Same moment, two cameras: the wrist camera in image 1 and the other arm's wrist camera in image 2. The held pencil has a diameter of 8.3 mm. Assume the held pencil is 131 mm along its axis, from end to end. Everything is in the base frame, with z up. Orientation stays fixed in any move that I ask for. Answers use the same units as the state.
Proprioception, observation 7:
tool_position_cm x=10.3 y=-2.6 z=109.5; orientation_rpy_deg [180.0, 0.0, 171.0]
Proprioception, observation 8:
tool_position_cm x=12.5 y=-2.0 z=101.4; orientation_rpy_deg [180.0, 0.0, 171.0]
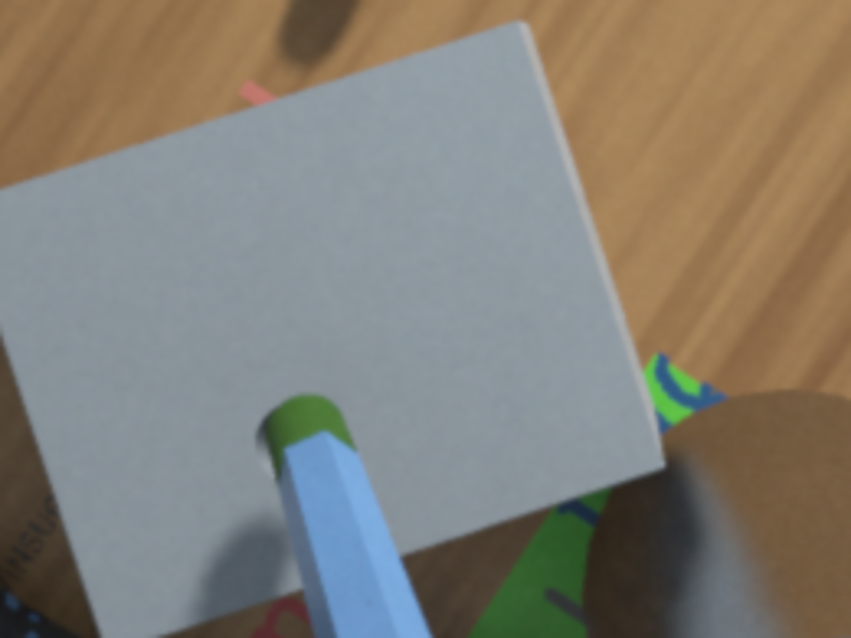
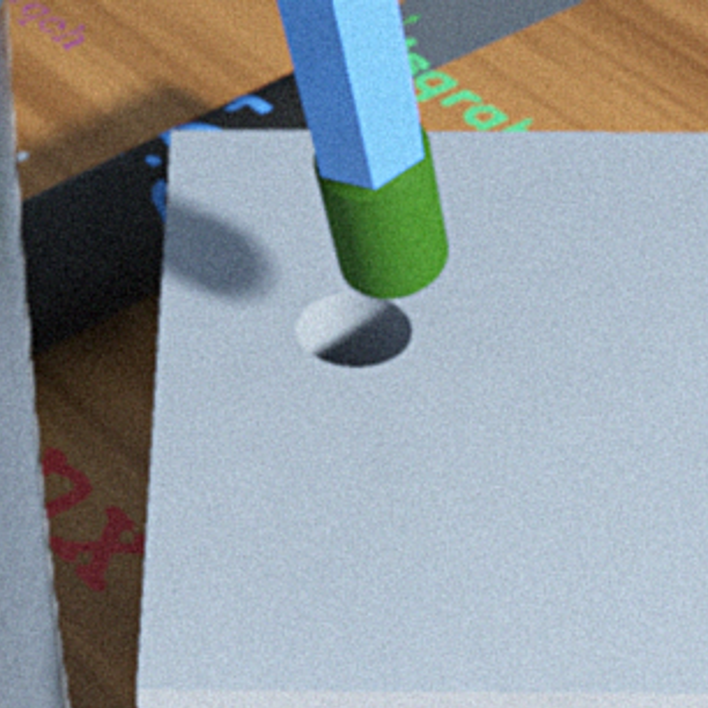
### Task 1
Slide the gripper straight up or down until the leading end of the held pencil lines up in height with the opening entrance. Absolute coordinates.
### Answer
x=12.5 y=-2.0 z=100.5
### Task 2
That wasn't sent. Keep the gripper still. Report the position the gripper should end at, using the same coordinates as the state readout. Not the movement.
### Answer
x=12.5 y=-2.0 z=101.4
